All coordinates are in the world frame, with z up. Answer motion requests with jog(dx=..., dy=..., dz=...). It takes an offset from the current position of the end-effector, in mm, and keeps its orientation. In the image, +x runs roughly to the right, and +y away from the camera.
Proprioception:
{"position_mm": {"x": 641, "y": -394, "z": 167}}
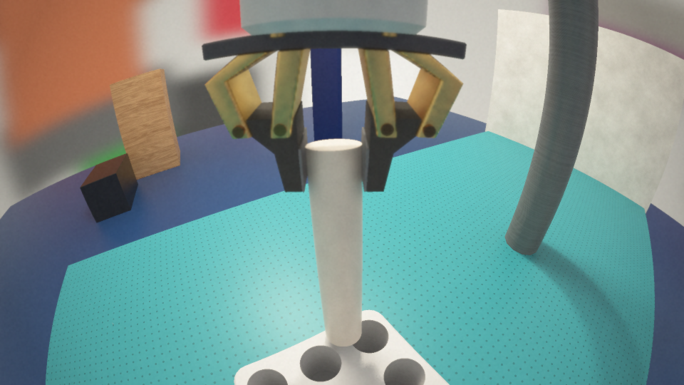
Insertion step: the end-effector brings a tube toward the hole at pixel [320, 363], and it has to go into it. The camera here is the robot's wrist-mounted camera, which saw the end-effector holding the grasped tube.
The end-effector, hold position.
jog(dx=0, dy=0, dz=0)
